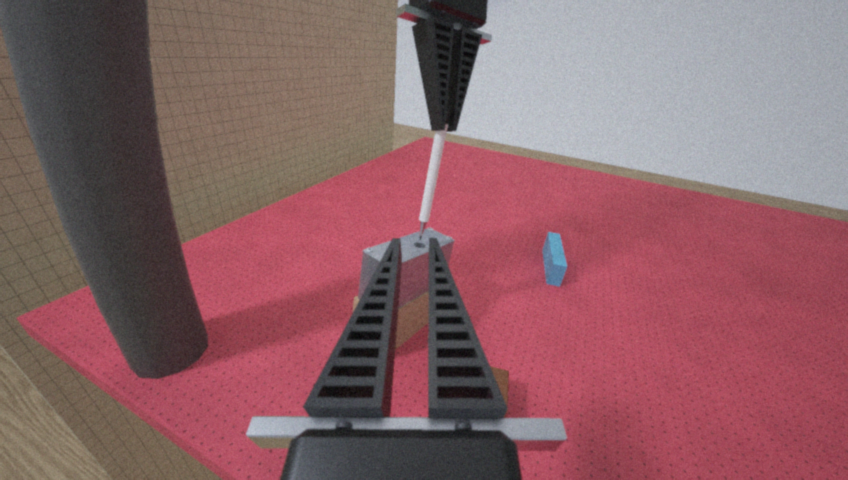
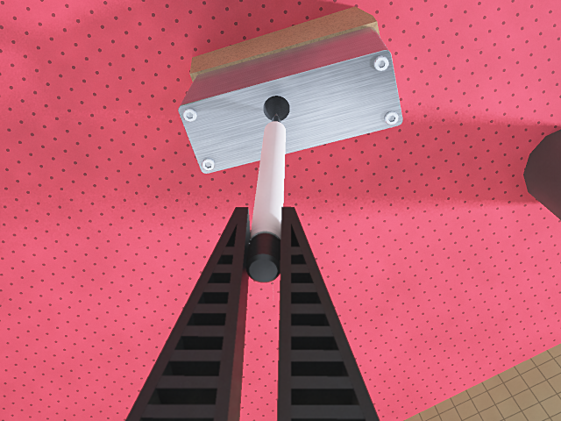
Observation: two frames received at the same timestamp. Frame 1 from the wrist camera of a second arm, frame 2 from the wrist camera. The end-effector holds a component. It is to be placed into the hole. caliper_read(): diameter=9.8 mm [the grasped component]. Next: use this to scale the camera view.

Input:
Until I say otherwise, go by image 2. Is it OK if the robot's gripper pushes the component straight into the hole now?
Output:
Yes. It's lined up and straight, so push it straight in.
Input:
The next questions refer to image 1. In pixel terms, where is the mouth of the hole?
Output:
(419, 245)
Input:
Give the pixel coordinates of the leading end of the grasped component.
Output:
(420, 240)
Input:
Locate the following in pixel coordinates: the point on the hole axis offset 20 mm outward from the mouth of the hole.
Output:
(423, 228)
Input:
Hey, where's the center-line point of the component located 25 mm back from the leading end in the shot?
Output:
(424, 218)
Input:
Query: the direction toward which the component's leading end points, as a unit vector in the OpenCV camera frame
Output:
[-0.18, 0.89, 0.42]
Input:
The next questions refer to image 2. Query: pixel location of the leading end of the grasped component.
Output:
(276, 114)
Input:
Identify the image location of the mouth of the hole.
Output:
(276, 108)
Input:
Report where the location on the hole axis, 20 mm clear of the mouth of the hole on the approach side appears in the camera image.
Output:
(275, 122)
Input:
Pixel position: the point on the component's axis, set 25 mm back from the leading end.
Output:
(274, 133)
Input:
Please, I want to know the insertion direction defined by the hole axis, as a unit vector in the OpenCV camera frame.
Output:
[0.02, -0.49, 0.87]
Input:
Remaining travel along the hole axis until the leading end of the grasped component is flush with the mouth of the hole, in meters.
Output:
0.0054 m
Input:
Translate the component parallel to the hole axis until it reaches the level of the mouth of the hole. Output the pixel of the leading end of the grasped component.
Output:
(276, 111)
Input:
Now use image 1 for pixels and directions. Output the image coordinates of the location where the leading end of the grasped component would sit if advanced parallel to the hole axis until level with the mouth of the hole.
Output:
(419, 244)
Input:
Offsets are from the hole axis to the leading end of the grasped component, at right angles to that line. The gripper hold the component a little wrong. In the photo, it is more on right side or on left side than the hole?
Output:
Left side
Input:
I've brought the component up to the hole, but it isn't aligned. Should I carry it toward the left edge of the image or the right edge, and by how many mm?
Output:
The right edge, 0.8 mm
